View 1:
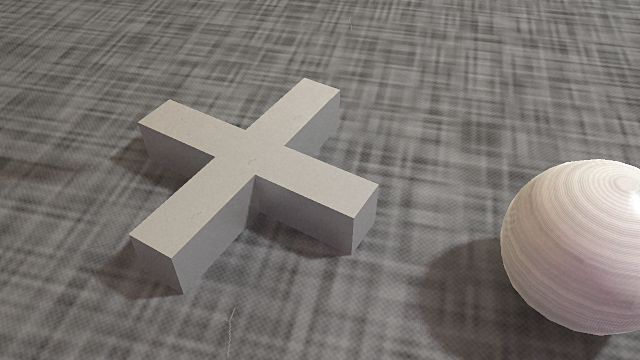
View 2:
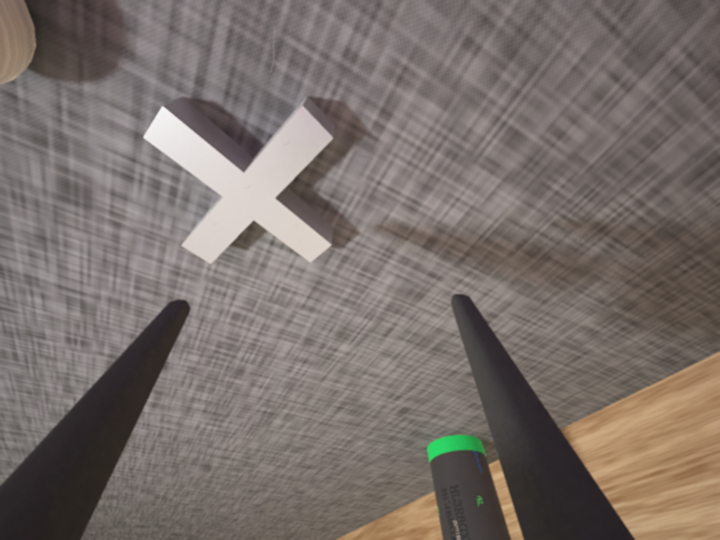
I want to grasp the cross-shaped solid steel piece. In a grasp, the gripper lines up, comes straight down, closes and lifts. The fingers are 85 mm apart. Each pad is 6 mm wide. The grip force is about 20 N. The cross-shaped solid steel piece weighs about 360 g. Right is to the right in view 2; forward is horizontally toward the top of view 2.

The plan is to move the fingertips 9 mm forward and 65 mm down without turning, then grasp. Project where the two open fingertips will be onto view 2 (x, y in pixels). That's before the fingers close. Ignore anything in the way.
(238, 190) and (420, 187)

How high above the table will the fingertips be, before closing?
10 mm

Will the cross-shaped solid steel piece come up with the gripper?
No

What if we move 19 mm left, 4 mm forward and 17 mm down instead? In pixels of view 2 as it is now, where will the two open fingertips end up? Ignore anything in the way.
(151, 265) and (389, 260)
